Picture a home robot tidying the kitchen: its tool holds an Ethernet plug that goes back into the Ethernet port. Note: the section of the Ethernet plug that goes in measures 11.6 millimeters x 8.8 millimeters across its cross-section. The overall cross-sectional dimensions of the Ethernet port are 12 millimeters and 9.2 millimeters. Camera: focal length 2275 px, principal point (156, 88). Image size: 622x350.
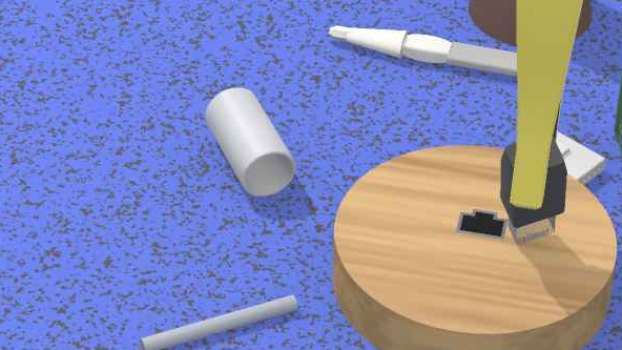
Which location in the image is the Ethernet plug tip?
(531, 229)
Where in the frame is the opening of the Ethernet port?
(482, 225)
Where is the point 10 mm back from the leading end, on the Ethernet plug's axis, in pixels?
(532, 212)
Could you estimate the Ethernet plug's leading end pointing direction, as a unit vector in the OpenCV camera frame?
[0.12, 0.53, 0.84]
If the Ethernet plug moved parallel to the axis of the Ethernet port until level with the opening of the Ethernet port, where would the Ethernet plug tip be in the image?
(530, 237)
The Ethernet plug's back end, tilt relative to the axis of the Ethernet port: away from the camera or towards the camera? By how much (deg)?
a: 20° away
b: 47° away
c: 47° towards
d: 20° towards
d
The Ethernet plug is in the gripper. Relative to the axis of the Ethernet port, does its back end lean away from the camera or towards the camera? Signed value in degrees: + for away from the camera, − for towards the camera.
-20
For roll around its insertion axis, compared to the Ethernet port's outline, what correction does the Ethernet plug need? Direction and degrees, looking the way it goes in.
Clockwise 30°
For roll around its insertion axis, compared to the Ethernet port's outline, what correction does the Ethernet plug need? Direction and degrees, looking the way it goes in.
Clockwise 30°
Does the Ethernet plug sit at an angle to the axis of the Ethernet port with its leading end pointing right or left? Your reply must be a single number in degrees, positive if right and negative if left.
2
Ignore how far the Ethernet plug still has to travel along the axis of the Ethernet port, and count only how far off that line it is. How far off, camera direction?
2.6 mm too close to the camera.
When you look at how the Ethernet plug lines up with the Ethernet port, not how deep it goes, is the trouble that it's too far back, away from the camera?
No
